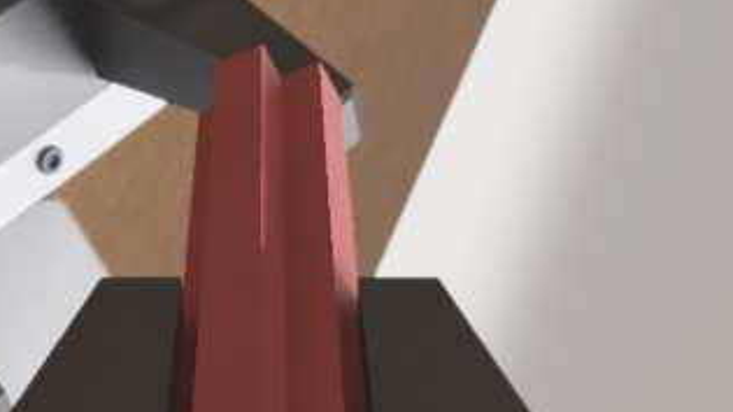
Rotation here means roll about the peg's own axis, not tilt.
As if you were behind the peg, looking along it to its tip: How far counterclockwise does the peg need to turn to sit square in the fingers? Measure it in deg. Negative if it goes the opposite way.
-26
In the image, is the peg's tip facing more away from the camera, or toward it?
away
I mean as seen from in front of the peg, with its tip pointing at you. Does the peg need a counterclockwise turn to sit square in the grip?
yes
